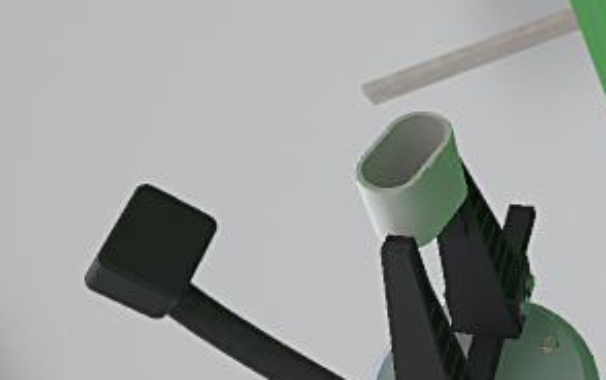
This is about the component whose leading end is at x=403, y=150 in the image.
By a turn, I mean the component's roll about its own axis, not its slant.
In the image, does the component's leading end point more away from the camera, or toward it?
Toward
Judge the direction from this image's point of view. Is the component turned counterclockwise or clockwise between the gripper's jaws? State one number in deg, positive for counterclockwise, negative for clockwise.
-18.6
